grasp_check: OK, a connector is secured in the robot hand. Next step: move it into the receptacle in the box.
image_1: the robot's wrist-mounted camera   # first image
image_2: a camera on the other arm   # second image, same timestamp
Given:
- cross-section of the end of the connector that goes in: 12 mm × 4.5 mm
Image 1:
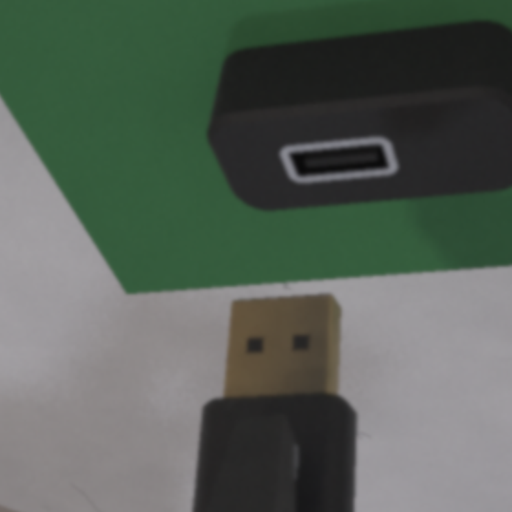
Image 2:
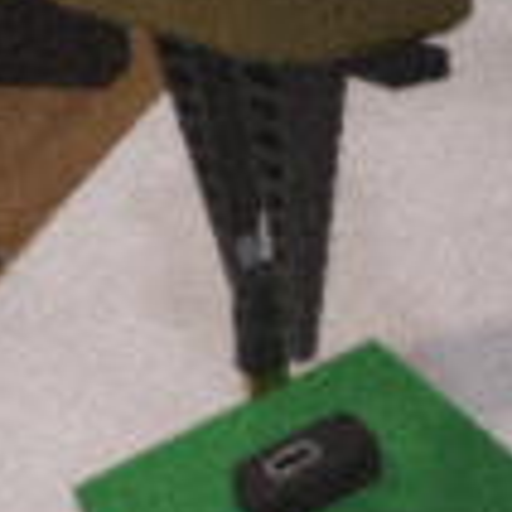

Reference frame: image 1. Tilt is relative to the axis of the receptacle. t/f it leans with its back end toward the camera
false
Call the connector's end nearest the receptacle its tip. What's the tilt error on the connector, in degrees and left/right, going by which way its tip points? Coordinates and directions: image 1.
4° left
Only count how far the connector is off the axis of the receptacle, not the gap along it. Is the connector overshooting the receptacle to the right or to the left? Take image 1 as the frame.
left
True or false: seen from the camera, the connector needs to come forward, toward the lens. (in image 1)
False
